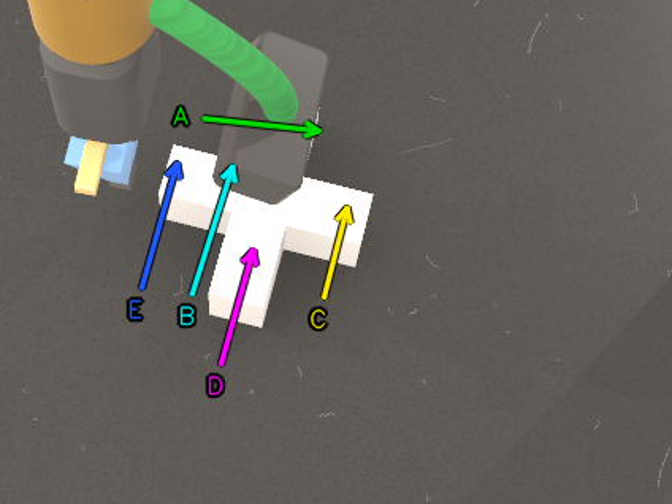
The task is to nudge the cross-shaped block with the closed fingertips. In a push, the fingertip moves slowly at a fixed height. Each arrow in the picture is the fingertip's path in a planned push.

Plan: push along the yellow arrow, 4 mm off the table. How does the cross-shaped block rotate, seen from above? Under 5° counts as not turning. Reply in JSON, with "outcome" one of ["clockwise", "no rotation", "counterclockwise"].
{"outcome": "counterclockwise"}
